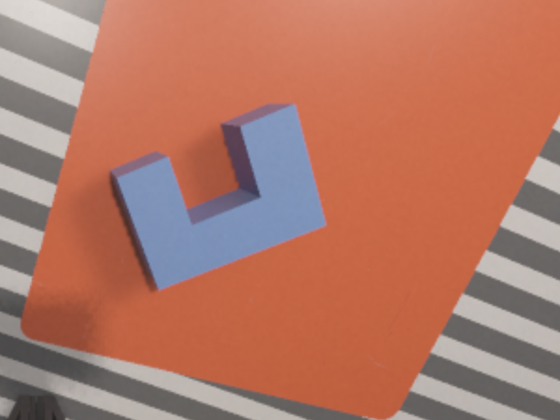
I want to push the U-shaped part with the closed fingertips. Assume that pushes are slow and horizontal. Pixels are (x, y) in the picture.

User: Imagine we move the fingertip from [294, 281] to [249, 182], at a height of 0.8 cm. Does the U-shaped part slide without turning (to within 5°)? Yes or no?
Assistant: No
